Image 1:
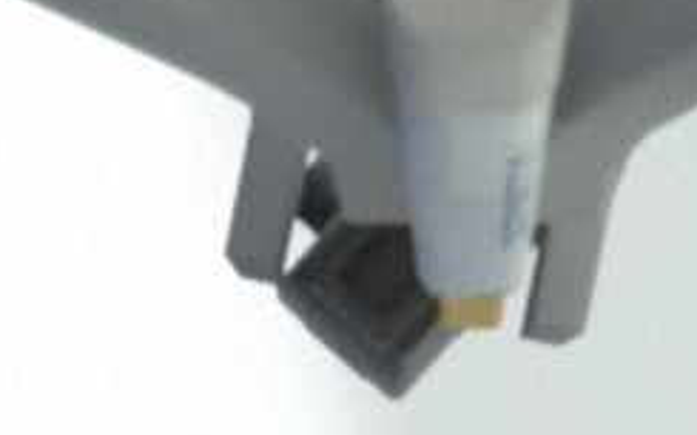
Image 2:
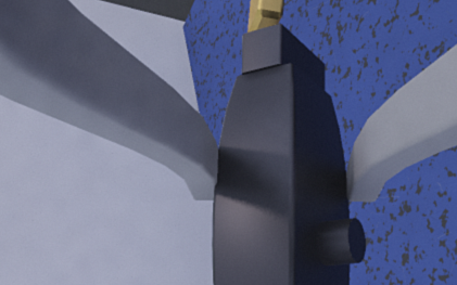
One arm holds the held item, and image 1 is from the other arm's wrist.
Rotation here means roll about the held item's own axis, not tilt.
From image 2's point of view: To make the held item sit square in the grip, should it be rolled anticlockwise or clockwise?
Clockwise

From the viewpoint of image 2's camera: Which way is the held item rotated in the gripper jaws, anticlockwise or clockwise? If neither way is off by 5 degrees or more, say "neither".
Anticlockwise

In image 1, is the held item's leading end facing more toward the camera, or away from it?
Toward

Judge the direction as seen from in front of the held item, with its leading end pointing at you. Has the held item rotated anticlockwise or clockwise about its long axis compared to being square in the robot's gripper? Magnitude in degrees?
29 degrees clockwise

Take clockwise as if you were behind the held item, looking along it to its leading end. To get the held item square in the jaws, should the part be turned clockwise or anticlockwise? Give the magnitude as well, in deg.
29 degrees clockwise
